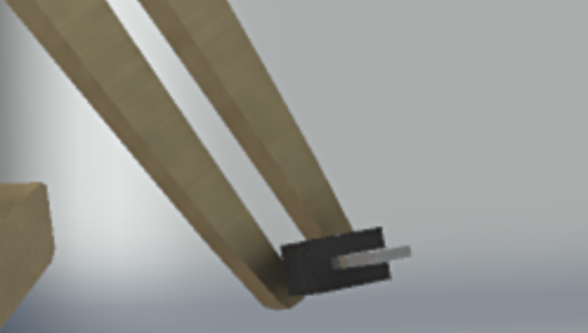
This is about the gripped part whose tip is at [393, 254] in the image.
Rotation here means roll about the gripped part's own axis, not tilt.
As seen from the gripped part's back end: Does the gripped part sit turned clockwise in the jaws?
no
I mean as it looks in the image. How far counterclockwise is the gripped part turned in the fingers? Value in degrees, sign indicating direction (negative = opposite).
-25
